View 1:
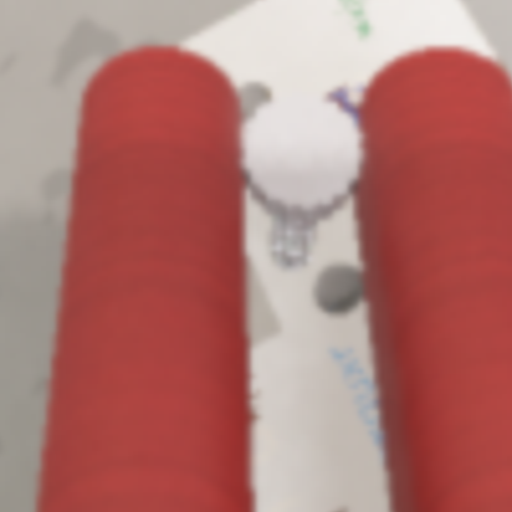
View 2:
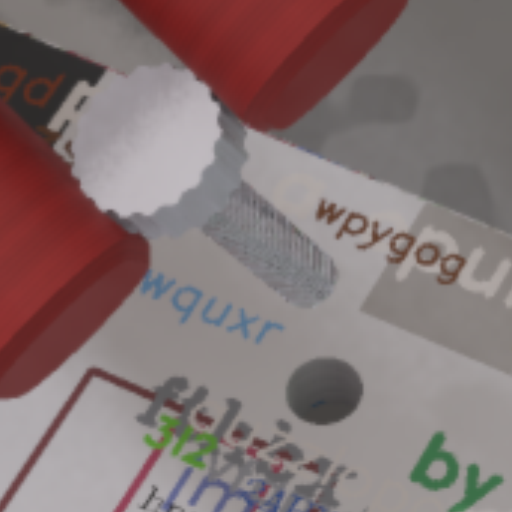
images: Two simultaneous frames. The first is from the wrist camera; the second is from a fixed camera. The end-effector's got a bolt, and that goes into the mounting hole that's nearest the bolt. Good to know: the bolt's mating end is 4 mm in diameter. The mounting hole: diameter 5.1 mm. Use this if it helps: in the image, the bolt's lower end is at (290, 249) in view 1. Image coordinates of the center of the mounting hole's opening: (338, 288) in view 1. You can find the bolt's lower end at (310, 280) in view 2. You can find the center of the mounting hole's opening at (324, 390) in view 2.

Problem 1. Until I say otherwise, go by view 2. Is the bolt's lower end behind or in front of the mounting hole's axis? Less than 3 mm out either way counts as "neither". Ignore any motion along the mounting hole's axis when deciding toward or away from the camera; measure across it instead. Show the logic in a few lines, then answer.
View 2: tip at (310, 280), mounting hole at (324, 390)
View 1: tip at (290, 249), mounting hole at (338, 288)
Let g be the gap along the axis, d the offset away from view 2's camera, and s the offset to the right in view 2
s ≈ 0.5 mm
In view 2 it looks 7.0 mm out along the axis: 0.5 g + 0.87 d = 7.0
In view 1 it looks 5.1 mm out along the axis: 0.47 g - 0.44 d + 0.76 s = 5.1
Solving: g = 11.4 mm, d = 1.5 mm
=> neither
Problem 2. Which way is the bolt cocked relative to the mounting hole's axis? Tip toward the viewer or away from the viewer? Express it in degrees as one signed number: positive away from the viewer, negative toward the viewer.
5
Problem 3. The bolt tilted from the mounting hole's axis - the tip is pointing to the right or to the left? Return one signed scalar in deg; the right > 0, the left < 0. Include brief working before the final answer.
Tip at (310, 280)
20 mm back along its center line: (165, 157)
If it were straight, that would be at (276, 101)
The difference has a component of 119.5 px to the left
At about 17.39 px/mm, that's 119.5 / 17.39 = 6.9 mm
Its rear end leans asin(6.9 / 20) = 20° that way, so its tip points to the right
=> 20
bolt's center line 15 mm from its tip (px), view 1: (297, 185)
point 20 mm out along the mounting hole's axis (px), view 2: (293, 229)
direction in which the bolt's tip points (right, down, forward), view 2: [0.29, 0.36, 0.89]
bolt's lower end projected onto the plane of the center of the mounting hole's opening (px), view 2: (327, 370)
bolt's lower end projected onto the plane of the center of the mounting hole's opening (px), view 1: (327, 301)
